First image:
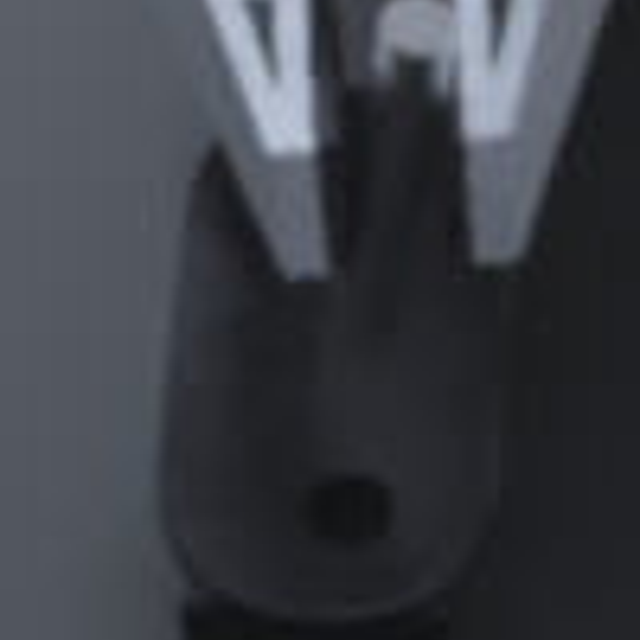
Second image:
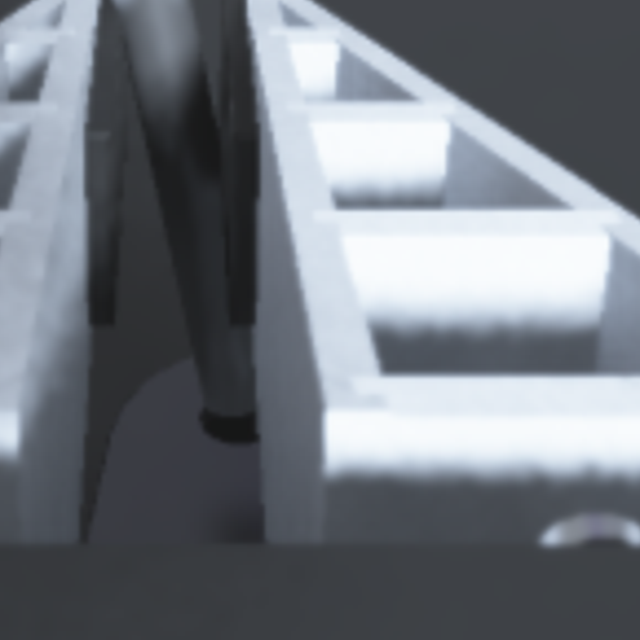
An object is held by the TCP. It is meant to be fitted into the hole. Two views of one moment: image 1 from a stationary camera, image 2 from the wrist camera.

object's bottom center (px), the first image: (348, 394)
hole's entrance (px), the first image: (349, 509)
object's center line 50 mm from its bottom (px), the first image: (416, 43)
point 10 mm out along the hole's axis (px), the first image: (349, 446)
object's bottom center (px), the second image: (237, 393)
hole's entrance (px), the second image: (240, 416)
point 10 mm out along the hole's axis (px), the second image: (235, 336)
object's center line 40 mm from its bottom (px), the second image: (159, 32)
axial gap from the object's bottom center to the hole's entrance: 0.0086 m
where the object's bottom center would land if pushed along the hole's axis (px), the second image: (241, 463)
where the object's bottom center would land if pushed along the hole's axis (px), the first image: (349, 449)

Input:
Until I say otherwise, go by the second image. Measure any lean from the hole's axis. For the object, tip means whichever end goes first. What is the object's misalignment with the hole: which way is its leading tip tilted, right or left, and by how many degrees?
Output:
Right, 7 degrees

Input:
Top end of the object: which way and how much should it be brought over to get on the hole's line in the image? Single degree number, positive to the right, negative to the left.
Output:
7°

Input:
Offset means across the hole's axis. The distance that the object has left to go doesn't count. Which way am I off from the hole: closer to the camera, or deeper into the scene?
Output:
Closer to the camera.

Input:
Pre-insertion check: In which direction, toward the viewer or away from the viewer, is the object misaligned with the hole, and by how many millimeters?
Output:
Toward the viewer, 7.1 mm

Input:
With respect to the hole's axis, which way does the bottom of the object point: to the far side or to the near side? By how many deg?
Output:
0°
